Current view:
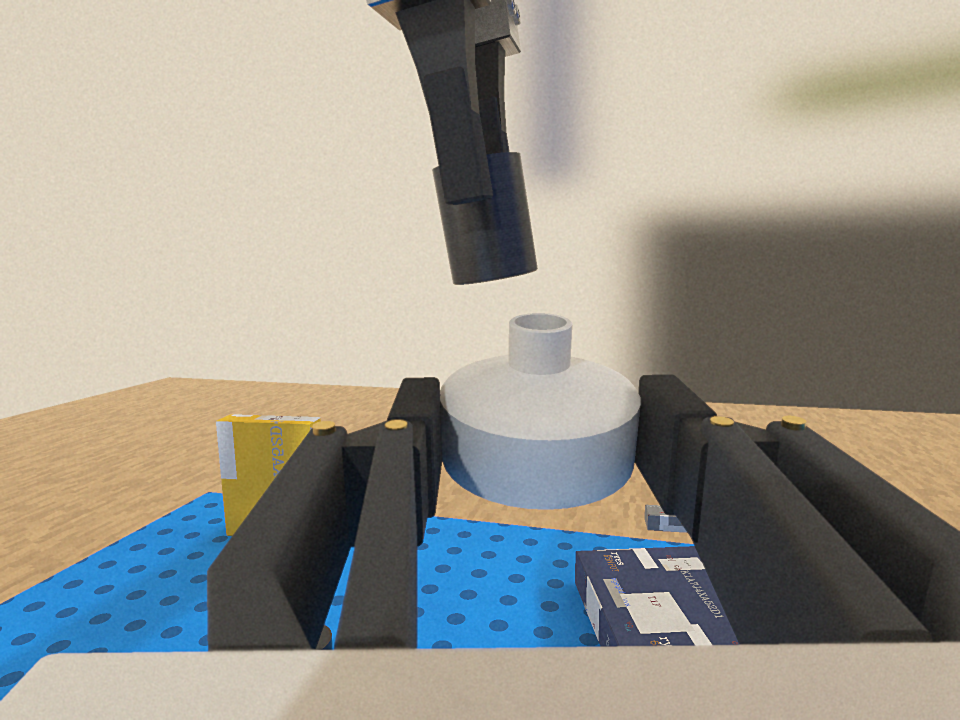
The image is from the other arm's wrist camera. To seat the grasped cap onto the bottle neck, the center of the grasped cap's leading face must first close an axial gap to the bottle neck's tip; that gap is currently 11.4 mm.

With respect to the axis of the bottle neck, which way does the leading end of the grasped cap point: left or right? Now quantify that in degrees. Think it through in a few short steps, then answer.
Leading end at (495, 276)
10 mm back along its center line: (488, 238)
If it were straight, that would be at (495, 238)
The difference has a component of 6.7 px left
At about 3.86 px/mm, that's 6.7 / 3.86 = 1.7 mm
Its back end leans asin(1.7 / 10) = 10° that way, so its leading end points right
Final answer: Right, 10°
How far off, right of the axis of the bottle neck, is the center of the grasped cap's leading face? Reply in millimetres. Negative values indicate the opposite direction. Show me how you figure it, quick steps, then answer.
Leading end at (495, 276), bottle neck at (540, 321)
Gap along the axis ≈ 11.4 mm
Pushed straight on, it lands at (495, 318)
Its miss has a component of 45.3 px left
Scale that way ≈ 3.73 px/mm
Offset = 45.3 / 3.73 = 12.1 mm
Final answer: -12.1
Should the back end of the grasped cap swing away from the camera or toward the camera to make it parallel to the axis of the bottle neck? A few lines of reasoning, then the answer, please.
If it were straight, the grasped cap would be seen about 77° from end-on
It's seen about 86° from end-on
Its back end leans 86 - 77 = 9° away from the camera, so its leading end points toward the camera
Final answer: Toward
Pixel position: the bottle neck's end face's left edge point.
(508, 321)
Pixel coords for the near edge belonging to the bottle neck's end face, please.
(541, 331)
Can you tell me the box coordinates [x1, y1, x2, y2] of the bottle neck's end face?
[509, 312, 572, 331]
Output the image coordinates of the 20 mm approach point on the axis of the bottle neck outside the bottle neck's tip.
(542, 246)
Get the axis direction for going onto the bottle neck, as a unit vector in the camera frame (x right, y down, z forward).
[0.01, 0.93, 0.36]
